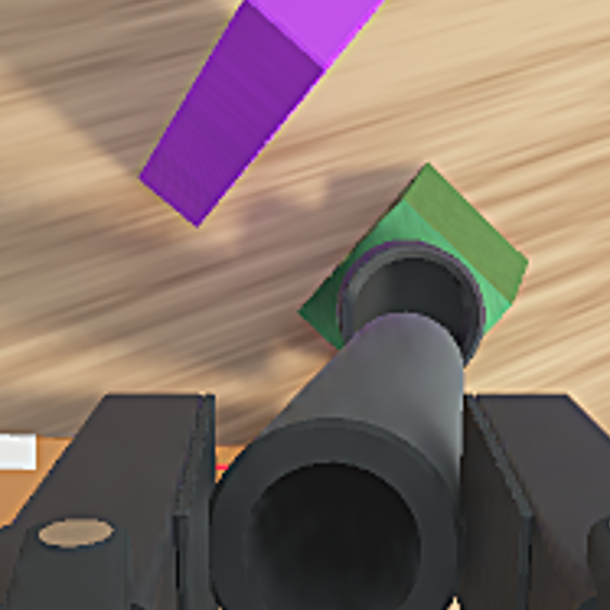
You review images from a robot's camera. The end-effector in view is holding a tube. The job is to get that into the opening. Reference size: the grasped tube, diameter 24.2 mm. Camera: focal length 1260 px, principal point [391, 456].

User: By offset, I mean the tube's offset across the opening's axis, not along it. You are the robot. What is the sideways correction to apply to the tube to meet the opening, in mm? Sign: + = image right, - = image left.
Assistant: +3.0 mm
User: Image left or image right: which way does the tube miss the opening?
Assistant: Image left
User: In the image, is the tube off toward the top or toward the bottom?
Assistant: Bottom
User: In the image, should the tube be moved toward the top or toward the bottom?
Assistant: Top
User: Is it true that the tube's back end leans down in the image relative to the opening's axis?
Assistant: No
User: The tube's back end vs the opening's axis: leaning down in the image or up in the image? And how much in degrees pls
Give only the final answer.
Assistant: Up, 2°
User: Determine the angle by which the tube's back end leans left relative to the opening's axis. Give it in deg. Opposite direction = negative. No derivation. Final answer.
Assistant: 8
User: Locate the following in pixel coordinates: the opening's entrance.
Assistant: [413, 318]
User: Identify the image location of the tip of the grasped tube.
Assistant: [403, 373]
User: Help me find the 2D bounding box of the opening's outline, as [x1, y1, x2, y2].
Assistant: [353, 258, 471, 376]
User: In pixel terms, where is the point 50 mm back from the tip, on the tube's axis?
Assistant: [388, 410]
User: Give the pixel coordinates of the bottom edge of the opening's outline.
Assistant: [412, 377]
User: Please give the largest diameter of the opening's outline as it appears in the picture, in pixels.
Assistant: 120 px
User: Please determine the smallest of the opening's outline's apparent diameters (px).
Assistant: 117 px
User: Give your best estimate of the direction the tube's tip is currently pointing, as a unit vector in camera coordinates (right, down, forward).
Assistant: [0.06, -0.18, 0.98]
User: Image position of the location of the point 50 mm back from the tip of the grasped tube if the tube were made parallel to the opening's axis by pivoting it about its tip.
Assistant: [429, 422]
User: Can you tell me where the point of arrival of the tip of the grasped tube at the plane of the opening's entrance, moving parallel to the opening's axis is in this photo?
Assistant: [398, 365]
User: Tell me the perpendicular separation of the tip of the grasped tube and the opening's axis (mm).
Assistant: 10.2 mm
